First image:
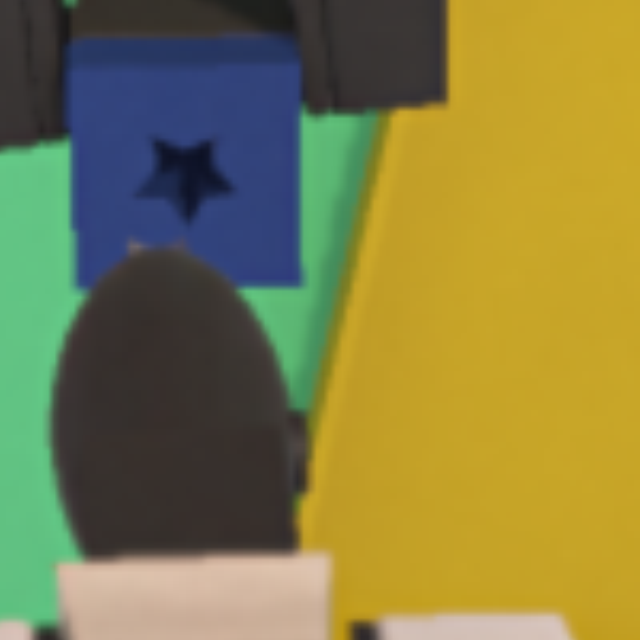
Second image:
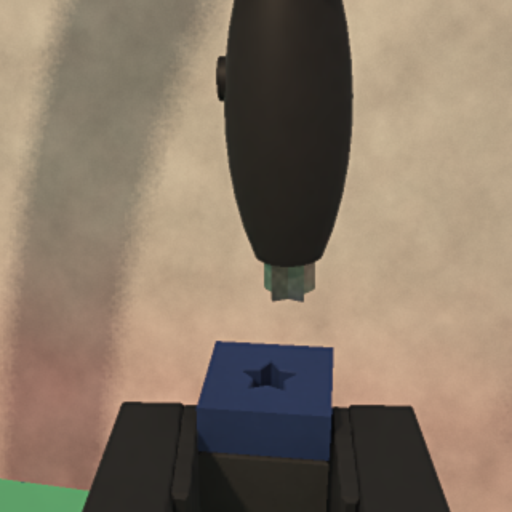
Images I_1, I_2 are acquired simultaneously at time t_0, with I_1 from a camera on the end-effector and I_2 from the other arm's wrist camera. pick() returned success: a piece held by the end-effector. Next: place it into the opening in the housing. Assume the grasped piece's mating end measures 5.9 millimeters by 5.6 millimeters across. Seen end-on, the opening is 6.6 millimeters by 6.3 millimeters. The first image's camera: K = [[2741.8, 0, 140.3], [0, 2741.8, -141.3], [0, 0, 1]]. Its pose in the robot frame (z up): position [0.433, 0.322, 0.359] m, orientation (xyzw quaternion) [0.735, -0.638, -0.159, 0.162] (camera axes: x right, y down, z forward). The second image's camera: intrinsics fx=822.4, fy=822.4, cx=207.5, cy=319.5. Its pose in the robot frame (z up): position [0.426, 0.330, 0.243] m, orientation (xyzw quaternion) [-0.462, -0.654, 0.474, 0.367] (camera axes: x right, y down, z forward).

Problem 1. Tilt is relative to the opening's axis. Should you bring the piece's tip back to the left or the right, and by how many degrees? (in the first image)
The right, 2°
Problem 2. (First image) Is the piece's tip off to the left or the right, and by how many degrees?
The left, 2°
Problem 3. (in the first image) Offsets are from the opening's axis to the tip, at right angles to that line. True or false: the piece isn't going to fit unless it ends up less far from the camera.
True
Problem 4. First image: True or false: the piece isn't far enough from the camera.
False
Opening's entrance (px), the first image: [185, 178]
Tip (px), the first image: [157, 274]
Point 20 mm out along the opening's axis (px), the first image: [192, 303]
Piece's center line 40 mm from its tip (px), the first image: [188, 608]
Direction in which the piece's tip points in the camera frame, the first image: [-0.03, -0.25, 0.97]
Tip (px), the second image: [289, 292]
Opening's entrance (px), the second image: [269, 375]
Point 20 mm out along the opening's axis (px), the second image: [271, 217]
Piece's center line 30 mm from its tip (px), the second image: [287, 18]
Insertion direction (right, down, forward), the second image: [0.02, 0.88, 0.47]
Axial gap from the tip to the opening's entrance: 10 mm
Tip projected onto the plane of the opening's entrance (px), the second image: [287, 366]
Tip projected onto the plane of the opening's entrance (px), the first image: [156, 215]
